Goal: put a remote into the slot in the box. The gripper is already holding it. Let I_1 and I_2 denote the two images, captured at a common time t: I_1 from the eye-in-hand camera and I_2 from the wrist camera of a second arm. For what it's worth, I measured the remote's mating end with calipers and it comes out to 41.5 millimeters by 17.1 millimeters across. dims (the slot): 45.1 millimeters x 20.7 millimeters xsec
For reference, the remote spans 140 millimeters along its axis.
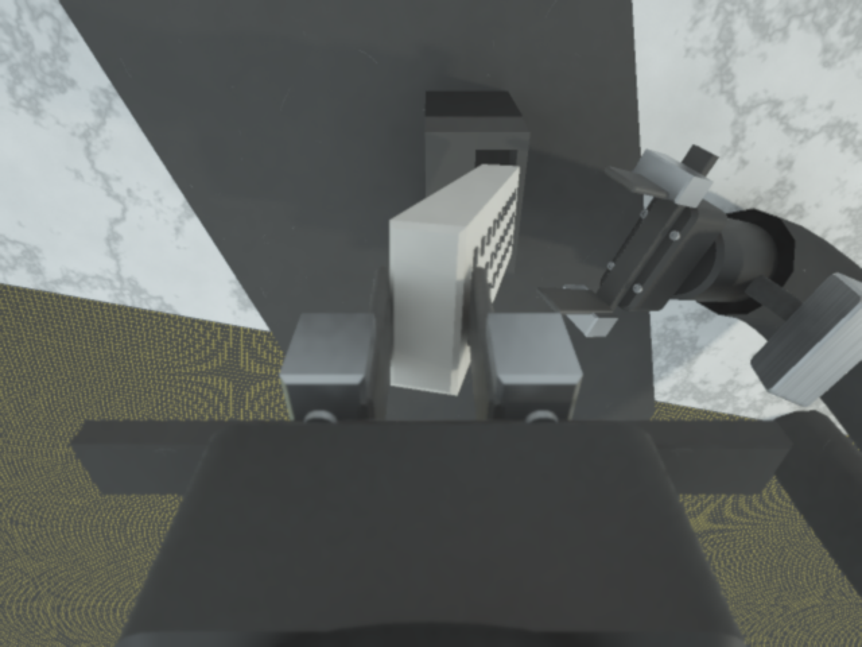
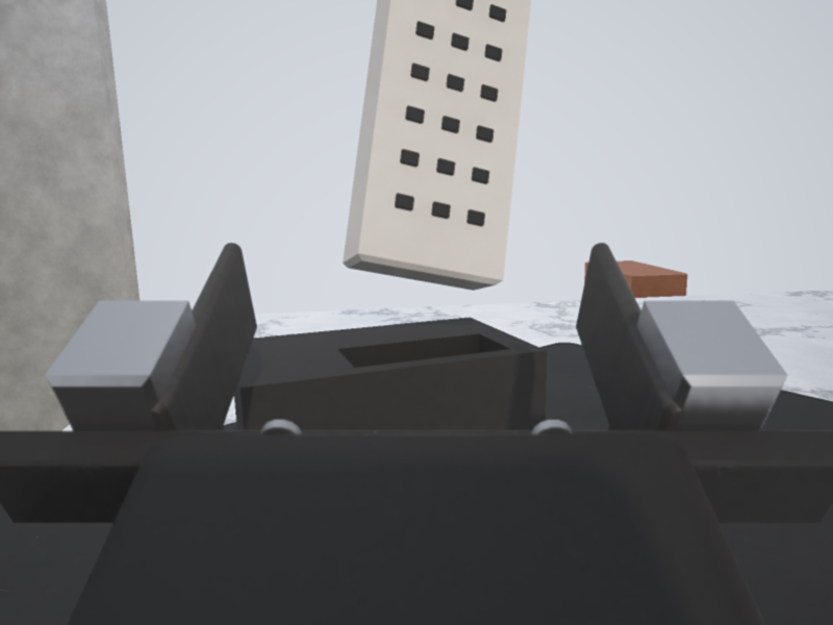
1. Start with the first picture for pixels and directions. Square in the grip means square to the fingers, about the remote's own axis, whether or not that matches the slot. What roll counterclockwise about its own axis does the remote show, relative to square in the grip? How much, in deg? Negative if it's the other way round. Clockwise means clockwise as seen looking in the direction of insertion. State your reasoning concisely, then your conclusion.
Across its tip, its midline runs from [482, 209] to [512, 211]
Square in the fingers, that would run from [482, 209] to [512, 210]
So it's rolled about 2° clockwise
Final answer: -2

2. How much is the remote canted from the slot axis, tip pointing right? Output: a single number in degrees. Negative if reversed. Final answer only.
9

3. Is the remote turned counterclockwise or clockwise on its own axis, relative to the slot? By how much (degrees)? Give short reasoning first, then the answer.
Across its tip, its midline runs from [482, 209] to [512, 211]
Matched to the slot, that would run from [482, 209] to [512, 211]
So it's rolled about 0°
Final answer: 0°

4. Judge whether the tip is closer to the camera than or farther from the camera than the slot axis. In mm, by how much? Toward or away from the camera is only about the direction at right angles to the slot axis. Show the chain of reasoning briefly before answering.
The first picture: tip at [497, 210], slot at [493, 193]
The second picture: tip at [421, 276], slot at [423, 349]
Let g be the gap along the axis, d the offset away from the first picture's camera, and s the offset to the right in the first picture
s ≈ 0.0 mm
In the first picture it looks 7.9 mm out along the axis: 0.39 g + 0.92 d = 7.9
In the second picture it looks 20.0 mm out along the axis: 0.97 g - 0.16 d - 0.2 s = 20.0
Solving: g = 20.6 mm, d = -0.1 mm
Final answer: Closer, 0.1 mm

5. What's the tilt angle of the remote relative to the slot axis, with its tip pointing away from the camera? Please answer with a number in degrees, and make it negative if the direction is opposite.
17

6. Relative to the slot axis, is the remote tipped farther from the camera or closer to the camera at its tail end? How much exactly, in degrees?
Closer, 17°
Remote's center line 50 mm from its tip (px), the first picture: [482, 231]
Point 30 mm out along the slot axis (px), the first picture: [499, 218]
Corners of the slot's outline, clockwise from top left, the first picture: [475, 149], [517, 149], [509, 233], [471, 233]
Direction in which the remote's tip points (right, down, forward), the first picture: [0.24, -0.38, 0.89]
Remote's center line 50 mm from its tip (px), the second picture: [441, 105]
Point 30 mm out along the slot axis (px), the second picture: [421, 242]
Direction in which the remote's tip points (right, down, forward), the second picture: [-0.11, 0.99, -0.12]
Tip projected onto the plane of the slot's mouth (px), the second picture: [423, 349]
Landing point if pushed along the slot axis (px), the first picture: [493, 193]
